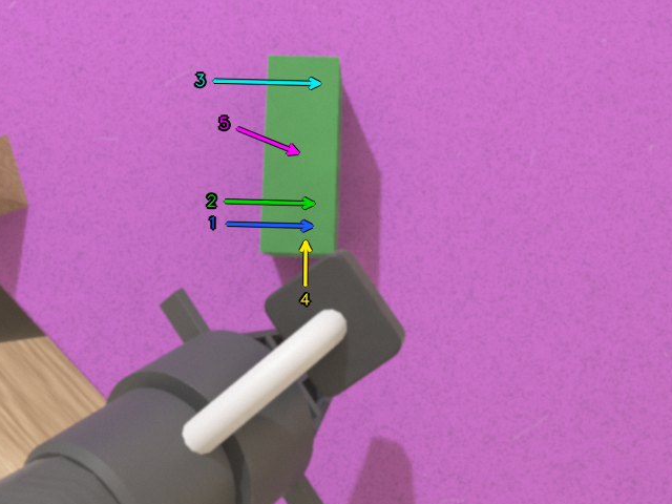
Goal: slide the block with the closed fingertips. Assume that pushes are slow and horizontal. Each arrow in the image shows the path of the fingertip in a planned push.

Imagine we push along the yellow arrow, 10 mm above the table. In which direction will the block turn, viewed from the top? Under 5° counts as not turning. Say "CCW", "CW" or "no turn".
no turn

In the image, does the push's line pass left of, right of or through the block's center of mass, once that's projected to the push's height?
Through it

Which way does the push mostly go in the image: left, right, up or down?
up
